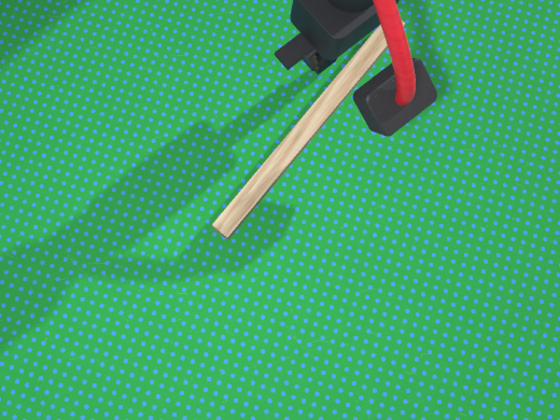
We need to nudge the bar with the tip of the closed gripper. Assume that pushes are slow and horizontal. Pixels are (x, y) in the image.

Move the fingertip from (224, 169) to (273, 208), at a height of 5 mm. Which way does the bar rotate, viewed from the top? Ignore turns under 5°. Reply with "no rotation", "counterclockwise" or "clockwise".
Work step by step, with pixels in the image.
In the image, it goes mostly right.
The center of mass is at (310, 125).
The push's line passes below the center of mass.
Pushing right, below the center of mass, turns it counterclockwise.
Answer: counterclockwise
